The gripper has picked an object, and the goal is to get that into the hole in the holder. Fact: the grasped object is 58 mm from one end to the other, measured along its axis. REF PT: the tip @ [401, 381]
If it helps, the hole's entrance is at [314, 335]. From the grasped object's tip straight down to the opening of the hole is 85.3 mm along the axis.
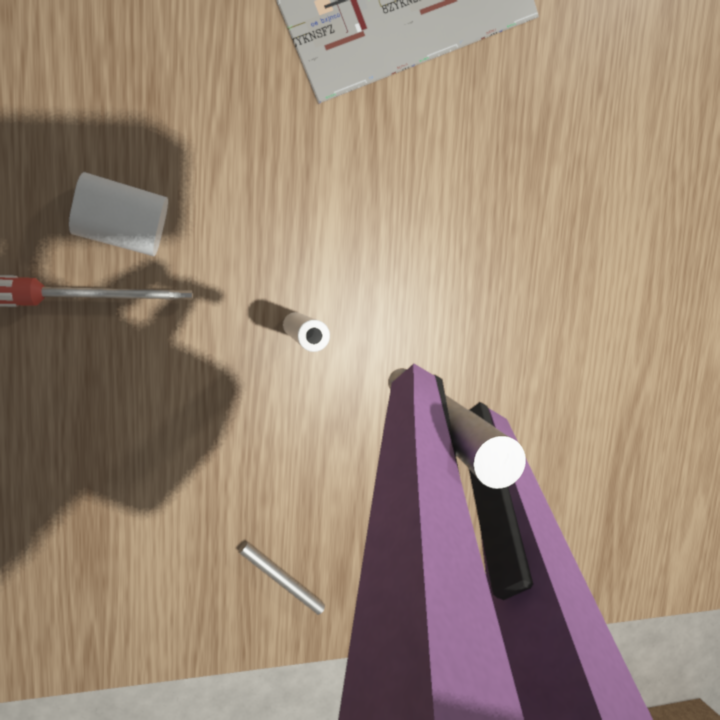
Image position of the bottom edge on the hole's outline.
[314, 344]
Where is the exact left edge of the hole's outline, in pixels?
[305, 336]
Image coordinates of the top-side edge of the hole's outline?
[314, 327]
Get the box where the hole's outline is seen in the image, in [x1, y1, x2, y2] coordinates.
[305, 327, 322, 344]
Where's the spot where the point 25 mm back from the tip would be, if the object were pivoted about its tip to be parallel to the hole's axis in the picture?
[444, 406]
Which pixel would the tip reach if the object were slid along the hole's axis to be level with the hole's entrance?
[331, 342]
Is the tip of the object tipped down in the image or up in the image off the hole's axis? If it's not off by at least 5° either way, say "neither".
neither
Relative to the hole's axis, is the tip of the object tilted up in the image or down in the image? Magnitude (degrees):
1° down
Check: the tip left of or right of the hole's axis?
right
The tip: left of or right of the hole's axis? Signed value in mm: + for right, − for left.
7
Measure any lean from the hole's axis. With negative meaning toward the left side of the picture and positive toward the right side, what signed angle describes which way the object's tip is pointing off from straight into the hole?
+7°
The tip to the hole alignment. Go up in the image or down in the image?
up
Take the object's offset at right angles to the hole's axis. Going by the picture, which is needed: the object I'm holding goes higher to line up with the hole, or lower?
higher
